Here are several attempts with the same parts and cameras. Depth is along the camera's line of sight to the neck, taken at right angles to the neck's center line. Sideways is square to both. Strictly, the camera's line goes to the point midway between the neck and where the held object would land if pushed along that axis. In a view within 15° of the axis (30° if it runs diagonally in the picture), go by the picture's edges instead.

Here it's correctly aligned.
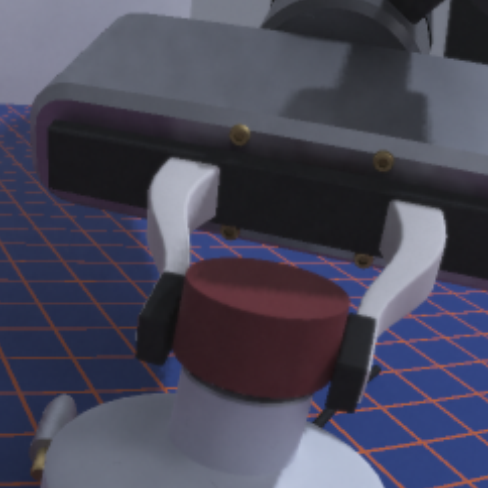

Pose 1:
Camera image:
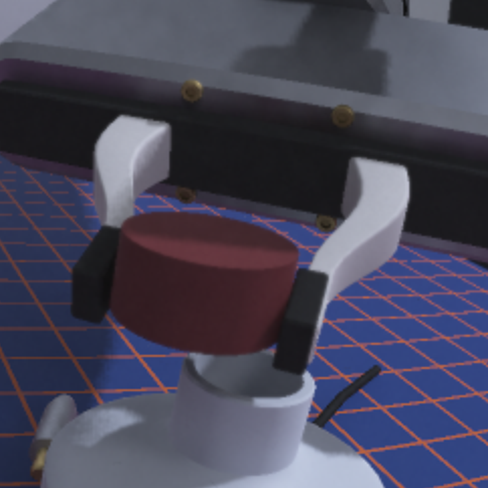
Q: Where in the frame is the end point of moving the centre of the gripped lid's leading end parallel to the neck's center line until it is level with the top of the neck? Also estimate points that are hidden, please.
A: (183, 378)
